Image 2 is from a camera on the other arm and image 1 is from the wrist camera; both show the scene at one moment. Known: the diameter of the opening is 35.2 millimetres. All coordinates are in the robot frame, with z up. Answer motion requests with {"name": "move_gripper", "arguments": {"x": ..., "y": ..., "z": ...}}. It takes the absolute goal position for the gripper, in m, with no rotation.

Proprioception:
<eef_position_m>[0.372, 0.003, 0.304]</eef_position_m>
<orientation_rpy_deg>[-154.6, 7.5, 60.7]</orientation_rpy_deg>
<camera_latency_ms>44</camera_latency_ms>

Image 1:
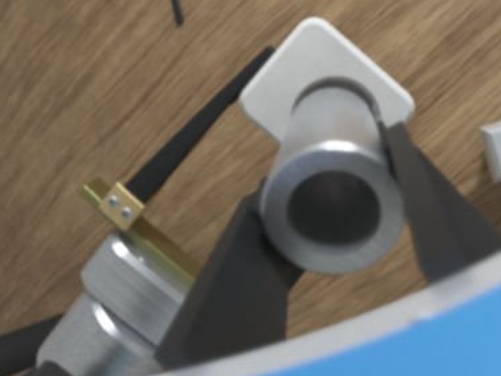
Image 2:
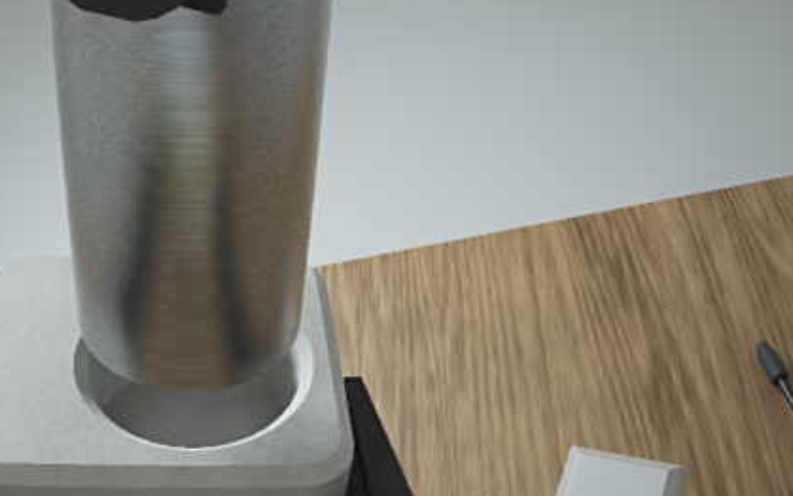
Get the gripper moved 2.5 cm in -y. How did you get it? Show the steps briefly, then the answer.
Now at [0.372, 0.003, 0.304]
Move by [0.000, -0.025, 0.000]
x: 0.372 + 0.000 = 0.372
y: 0.003 - 0.025 = -0.022
z: 0.304 + 0.000 = 0.304
=> {"name": "move_gripper", "arguments": {"x": 0.372, "y": -0.022, "z": 0.304}}
